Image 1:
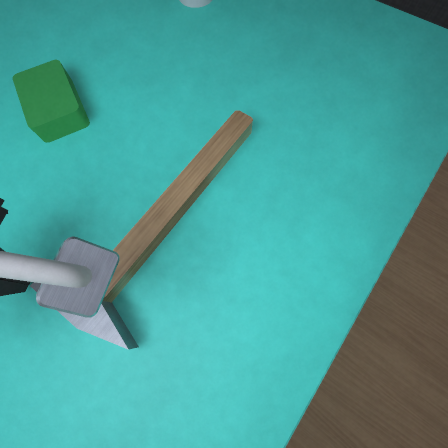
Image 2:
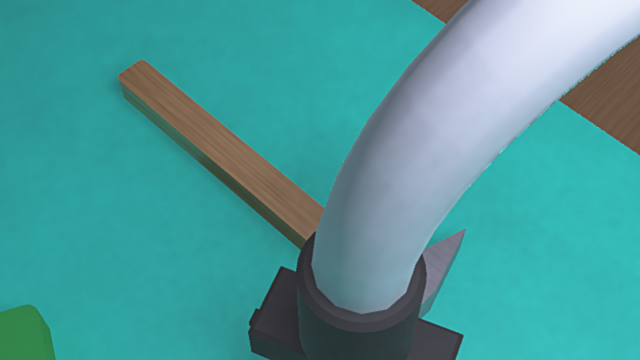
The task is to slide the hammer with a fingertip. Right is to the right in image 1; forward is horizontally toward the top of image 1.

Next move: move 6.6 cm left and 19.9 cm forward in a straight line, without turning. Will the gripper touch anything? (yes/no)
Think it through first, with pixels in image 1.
Path of the gripper's tip: [25, 281] to [12, 118]
Height above the table: 0.8 cm to 0.8 cm
Nothing is in the way.
Answer: no
